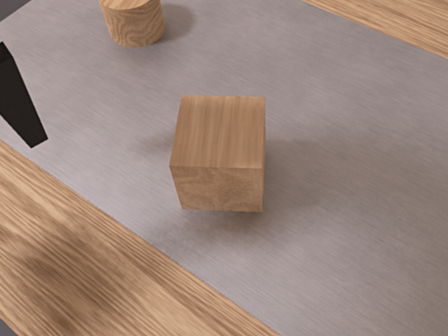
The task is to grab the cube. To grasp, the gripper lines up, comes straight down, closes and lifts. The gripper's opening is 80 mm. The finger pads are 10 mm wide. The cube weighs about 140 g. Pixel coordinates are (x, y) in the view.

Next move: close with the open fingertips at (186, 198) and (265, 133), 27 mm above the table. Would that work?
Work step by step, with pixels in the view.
Way in: a finger hits the cube at (264, 104).
Answer: No
